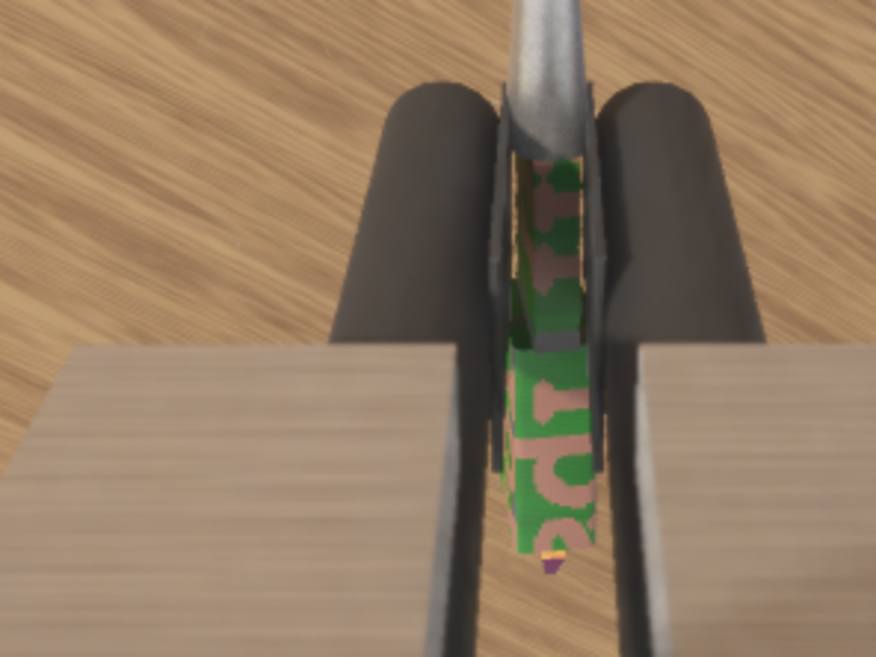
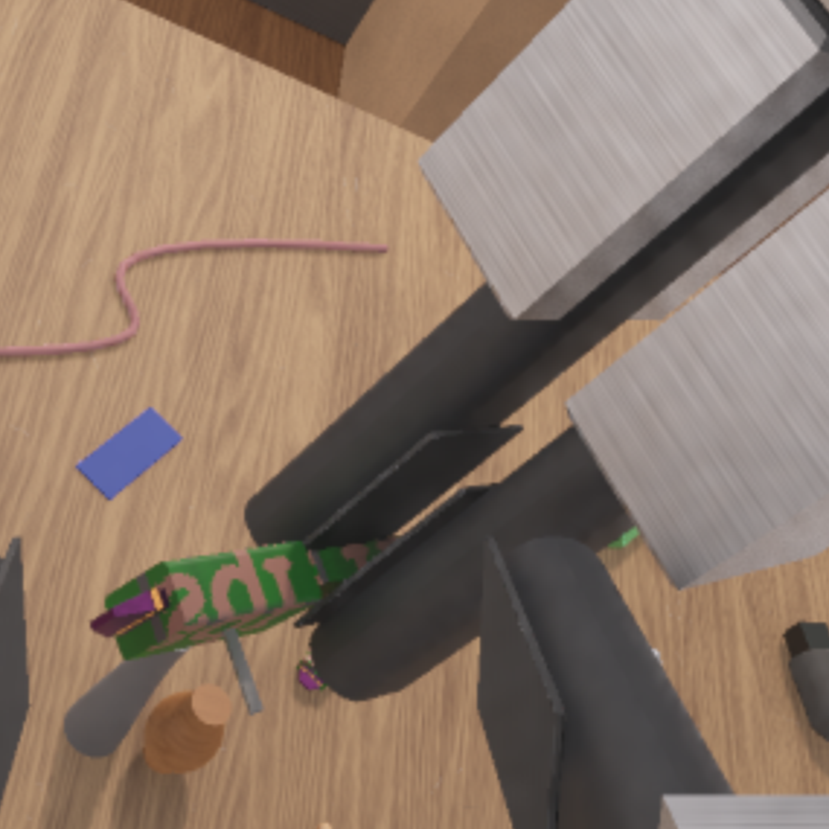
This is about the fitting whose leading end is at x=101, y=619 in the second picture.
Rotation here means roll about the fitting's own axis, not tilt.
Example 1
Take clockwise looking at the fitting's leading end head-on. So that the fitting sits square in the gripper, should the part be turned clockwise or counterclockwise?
counterclockwise

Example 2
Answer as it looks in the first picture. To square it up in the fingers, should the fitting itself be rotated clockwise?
yes

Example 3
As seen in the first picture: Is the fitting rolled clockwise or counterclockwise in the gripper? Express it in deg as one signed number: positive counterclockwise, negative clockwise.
8.3

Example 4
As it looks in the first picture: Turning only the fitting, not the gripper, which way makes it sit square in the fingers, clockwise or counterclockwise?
clockwise
